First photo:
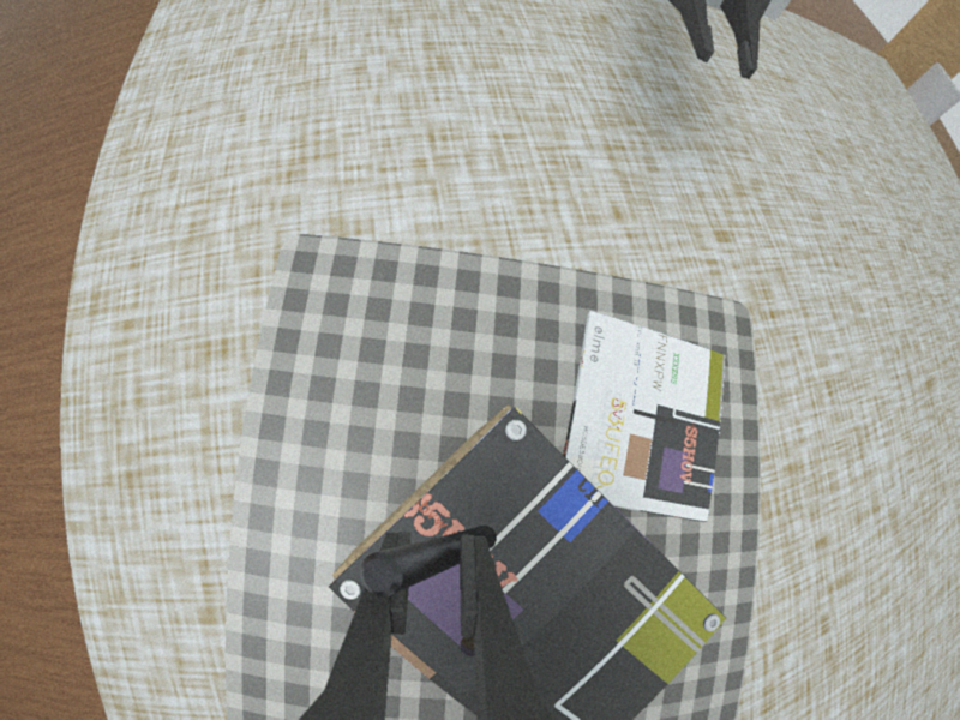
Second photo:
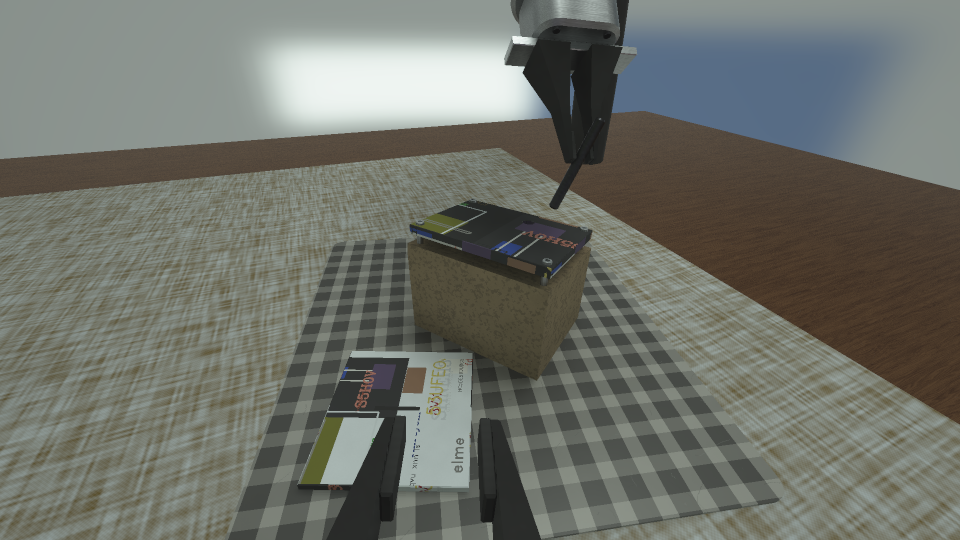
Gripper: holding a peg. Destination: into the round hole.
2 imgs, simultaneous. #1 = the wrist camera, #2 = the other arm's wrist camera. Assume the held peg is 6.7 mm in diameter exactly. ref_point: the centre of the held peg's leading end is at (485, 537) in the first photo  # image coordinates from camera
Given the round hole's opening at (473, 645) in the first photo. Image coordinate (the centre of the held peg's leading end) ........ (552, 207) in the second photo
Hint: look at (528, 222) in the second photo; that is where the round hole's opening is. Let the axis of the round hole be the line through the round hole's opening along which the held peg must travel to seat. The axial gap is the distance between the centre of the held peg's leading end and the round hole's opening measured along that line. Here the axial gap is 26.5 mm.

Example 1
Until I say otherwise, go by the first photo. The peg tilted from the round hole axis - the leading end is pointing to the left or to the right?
right
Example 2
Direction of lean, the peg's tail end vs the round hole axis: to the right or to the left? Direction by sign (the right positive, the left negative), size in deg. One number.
-17.7
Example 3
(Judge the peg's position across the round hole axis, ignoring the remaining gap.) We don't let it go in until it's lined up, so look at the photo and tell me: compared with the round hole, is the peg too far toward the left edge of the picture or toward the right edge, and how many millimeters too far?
Toward the right edge, 11.8 mm
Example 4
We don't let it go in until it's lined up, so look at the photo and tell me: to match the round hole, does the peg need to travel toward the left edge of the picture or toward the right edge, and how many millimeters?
Toward the left edge, 11.8 mm
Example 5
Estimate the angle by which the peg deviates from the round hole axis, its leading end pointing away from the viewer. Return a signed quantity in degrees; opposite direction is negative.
9.2
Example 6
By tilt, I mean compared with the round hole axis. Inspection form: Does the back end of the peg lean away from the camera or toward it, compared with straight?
The back end leans 9.2° toward the camera.
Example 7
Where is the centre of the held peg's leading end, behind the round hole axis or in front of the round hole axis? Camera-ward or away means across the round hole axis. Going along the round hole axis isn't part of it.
in front
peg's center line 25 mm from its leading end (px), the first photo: (456, 548)
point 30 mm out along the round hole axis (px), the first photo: (481, 685)
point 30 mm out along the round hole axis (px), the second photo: (533, 185)
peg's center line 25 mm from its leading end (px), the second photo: (571, 173)
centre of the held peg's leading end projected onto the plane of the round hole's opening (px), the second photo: (547, 243)
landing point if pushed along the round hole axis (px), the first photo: (477, 523)
